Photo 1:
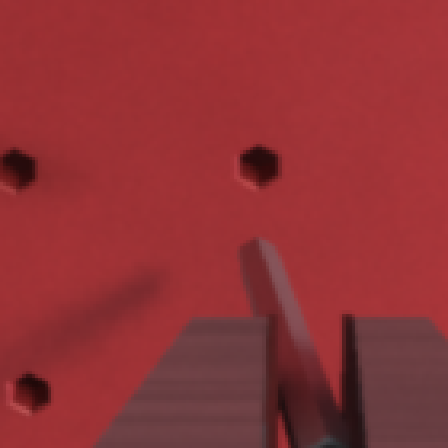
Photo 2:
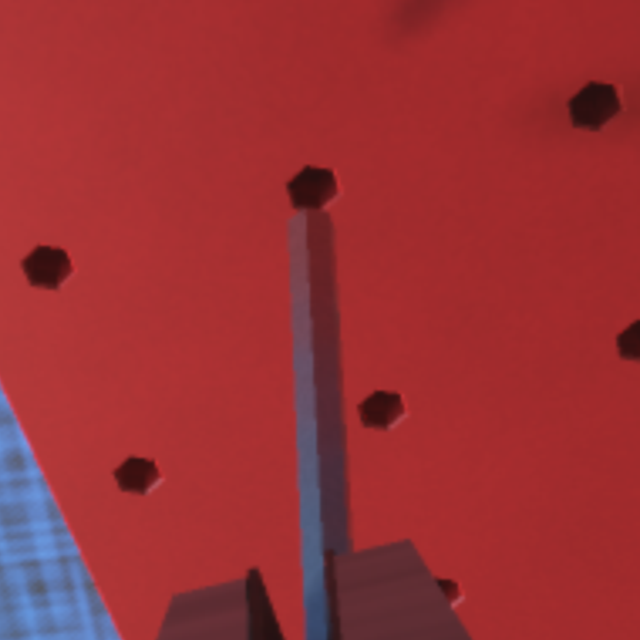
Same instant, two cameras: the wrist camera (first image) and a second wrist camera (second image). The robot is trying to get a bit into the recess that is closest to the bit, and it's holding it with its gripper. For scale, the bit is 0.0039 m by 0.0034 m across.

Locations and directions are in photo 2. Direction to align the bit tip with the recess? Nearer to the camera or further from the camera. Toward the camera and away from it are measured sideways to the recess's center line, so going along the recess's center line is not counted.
Further

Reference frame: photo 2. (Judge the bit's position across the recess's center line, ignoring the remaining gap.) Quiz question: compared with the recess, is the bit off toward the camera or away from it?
Toward it

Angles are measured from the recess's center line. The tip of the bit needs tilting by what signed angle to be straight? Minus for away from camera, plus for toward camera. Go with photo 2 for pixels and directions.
-14.3°

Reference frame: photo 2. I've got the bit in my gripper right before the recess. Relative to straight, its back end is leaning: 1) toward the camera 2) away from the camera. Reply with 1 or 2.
2

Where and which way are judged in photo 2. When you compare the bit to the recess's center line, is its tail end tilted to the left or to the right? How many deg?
3.5° left

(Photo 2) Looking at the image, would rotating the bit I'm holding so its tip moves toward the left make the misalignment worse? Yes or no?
No
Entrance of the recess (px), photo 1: (257, 167)
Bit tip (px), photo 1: (257, 256)
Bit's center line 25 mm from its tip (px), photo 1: (280, 326)
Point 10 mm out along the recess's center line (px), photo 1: (255, 209)
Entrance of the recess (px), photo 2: (314, 189)
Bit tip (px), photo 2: (310, 222)
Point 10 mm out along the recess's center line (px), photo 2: (323, 253)
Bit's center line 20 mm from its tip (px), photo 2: (321, 420)
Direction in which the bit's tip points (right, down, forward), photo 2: [0.01, -0.85, 0.52]
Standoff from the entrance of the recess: 11 mm
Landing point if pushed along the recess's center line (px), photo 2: (301, 149)
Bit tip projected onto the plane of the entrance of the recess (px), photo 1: (259, 204)
